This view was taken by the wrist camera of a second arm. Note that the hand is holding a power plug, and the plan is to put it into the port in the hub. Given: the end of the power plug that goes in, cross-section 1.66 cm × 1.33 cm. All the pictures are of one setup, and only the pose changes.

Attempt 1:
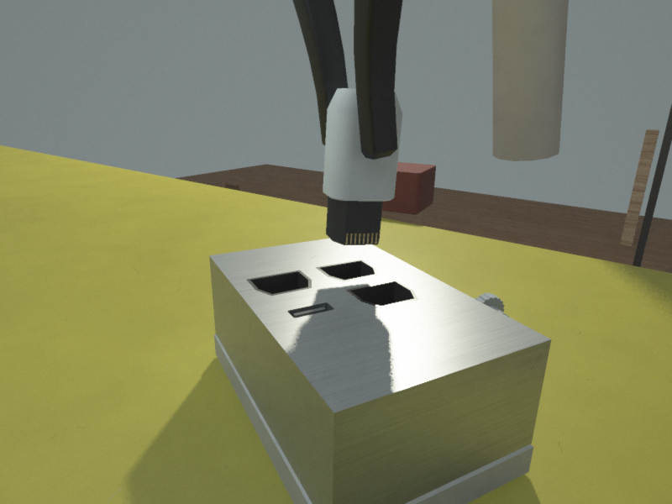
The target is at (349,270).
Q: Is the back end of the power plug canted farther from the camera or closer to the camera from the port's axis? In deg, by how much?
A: 2° farther
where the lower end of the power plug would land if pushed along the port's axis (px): (353,273)

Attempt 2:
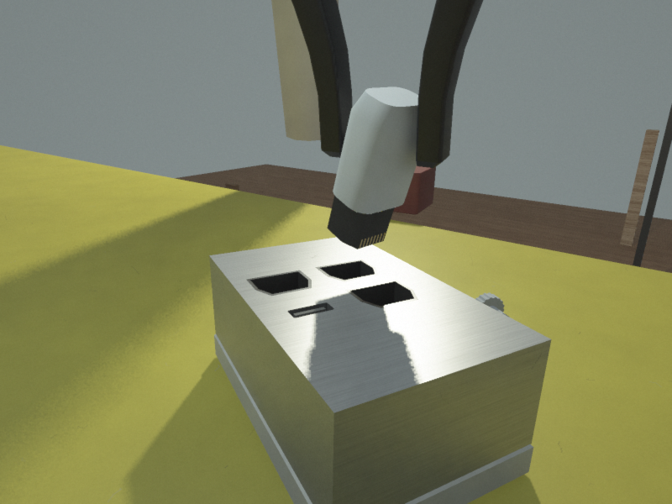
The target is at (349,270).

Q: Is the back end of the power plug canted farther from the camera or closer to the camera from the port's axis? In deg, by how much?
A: 18° closer
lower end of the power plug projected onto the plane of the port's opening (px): (356,272)

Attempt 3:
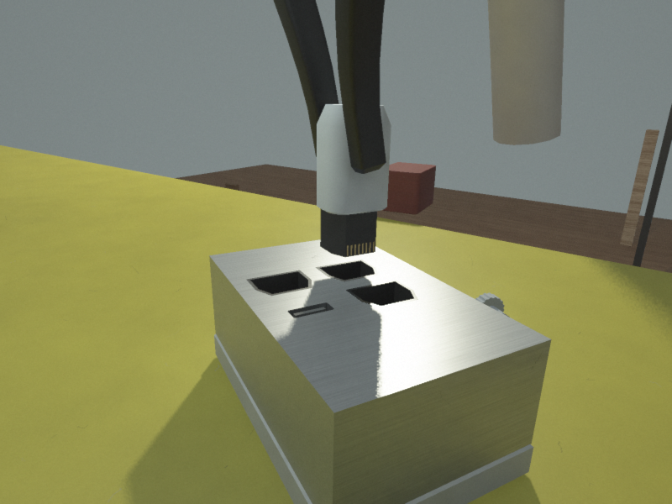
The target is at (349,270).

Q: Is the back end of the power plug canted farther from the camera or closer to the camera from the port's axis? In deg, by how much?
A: 0°
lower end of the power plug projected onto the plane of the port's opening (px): (349,270)

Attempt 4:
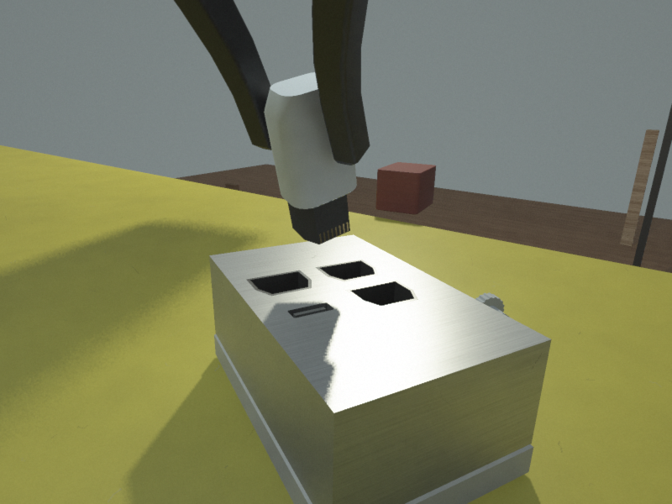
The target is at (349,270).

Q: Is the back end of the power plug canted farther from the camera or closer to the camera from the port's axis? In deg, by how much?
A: 20° closer
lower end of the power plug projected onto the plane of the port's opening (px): (324,275)

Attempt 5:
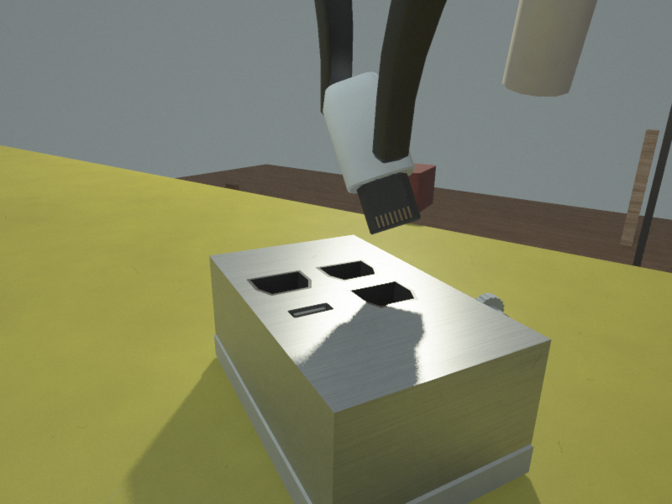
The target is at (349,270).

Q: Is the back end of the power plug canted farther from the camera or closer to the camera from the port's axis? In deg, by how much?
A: 21° farther
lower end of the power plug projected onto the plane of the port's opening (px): (392,281)

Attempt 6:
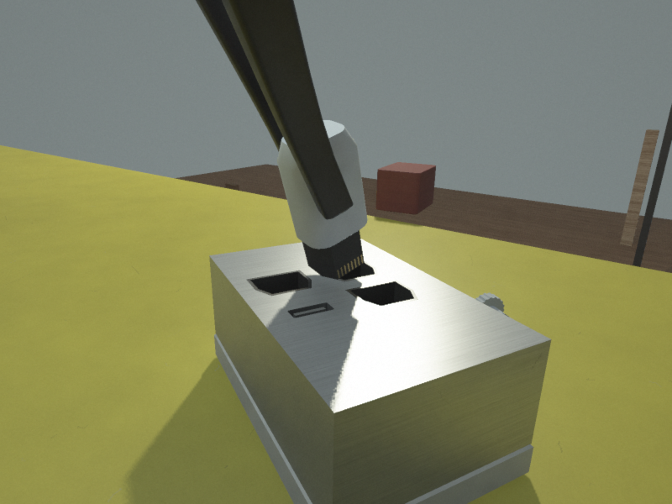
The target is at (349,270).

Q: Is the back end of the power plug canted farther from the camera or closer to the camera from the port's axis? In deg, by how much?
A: 19° closer
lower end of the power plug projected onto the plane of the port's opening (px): (338,272)

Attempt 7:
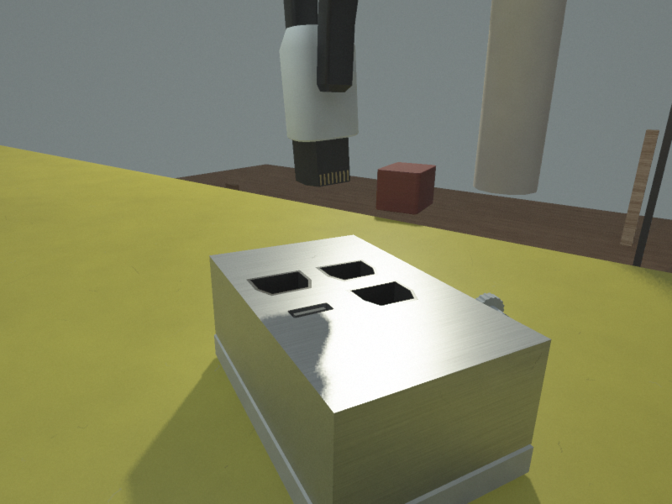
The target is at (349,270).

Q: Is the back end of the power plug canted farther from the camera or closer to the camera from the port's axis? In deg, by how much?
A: 3° closer
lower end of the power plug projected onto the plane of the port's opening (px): (325,263)

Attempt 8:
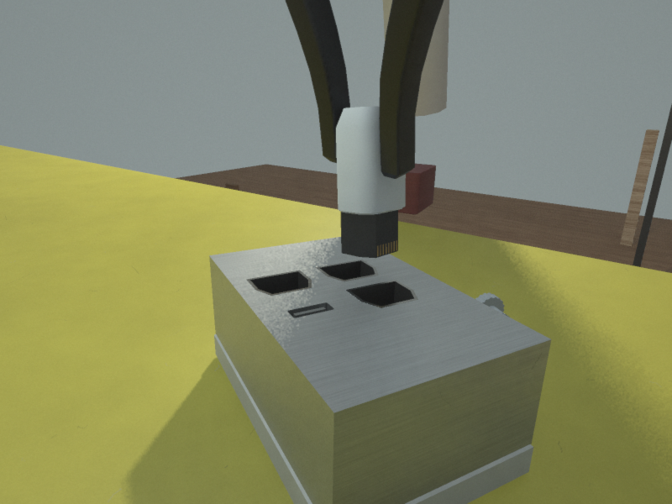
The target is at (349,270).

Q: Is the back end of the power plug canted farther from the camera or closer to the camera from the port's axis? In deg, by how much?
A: 5° farther
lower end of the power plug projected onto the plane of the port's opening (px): (371,270)
